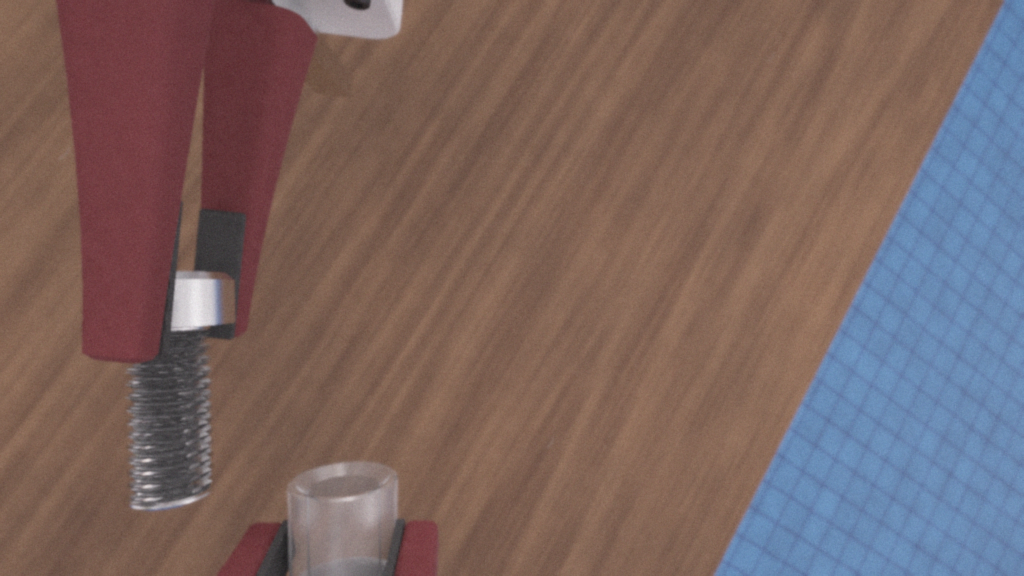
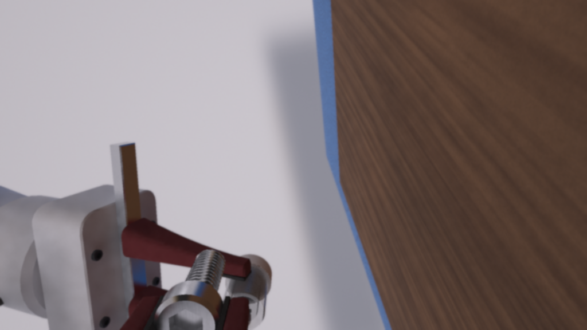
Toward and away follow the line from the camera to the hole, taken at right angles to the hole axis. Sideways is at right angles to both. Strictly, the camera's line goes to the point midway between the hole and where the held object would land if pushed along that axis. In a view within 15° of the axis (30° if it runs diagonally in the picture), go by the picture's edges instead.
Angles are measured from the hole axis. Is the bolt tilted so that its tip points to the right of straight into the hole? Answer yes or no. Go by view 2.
no
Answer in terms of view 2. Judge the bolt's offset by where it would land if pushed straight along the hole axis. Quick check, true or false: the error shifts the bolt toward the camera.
True
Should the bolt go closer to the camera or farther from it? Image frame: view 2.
Farther
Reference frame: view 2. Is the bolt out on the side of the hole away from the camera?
No
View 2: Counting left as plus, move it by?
-18 mm
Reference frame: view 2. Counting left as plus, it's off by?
18 mm
